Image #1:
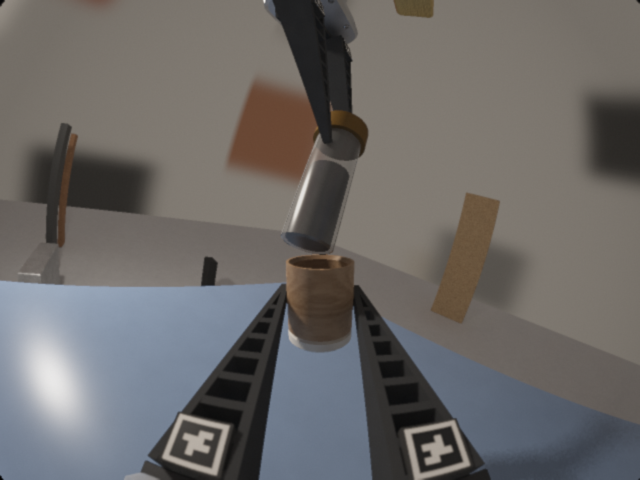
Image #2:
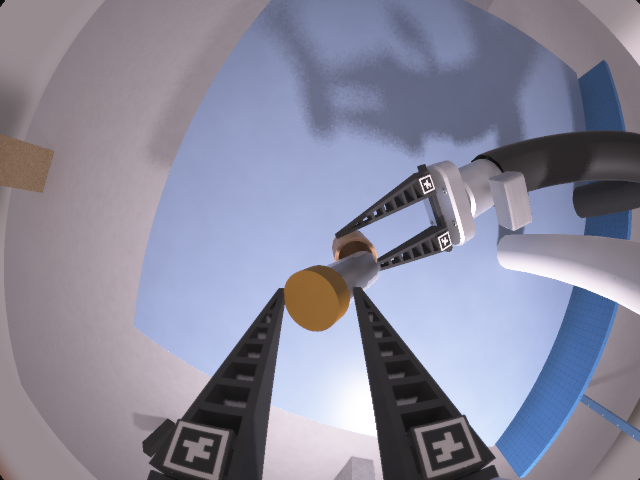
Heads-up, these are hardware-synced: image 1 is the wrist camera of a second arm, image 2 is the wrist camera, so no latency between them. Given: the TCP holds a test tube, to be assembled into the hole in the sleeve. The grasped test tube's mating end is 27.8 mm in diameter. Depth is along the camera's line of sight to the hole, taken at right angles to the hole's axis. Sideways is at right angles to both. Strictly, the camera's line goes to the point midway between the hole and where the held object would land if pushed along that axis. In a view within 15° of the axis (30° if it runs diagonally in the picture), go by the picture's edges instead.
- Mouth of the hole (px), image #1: (320, 261)
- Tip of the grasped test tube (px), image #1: (306, 245)
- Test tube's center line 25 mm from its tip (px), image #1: (319, 202)
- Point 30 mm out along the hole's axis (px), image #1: (320, 202)
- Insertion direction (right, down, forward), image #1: [0.00, 0.99, 0.14]
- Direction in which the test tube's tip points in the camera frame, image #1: [-0.27, 0.91, -0.31]
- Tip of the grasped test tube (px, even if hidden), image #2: (364, 268)
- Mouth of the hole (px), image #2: (356, 258)
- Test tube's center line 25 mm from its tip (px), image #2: (352, 275)
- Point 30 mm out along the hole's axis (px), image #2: (362, 270)
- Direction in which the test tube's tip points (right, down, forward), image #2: [0.49, -0.12, 0.86]
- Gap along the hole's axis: 8.5 mm
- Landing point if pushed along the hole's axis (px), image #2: (362, 264)
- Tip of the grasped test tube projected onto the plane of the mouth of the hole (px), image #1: (306, 262)
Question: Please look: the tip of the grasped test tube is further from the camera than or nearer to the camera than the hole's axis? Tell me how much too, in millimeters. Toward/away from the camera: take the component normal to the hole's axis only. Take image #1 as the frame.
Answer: 2.7 mm nearer
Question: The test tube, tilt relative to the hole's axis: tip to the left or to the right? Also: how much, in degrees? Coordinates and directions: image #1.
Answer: 16 degrees left
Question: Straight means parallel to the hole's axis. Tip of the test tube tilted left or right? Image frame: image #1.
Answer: Left
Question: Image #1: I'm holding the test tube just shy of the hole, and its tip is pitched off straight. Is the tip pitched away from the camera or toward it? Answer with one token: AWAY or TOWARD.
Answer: TOWARD
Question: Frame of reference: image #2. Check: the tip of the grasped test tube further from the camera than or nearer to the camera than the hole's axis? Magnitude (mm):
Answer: 7.3 mm further
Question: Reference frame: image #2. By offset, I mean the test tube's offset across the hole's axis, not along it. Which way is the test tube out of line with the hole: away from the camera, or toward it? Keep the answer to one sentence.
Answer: It is out of line away from the camera.
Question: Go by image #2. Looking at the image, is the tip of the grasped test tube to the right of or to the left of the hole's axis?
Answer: Right
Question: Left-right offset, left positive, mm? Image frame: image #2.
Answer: -2.2 mm
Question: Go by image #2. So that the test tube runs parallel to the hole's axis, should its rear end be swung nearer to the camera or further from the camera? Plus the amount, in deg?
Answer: 20 degrees further
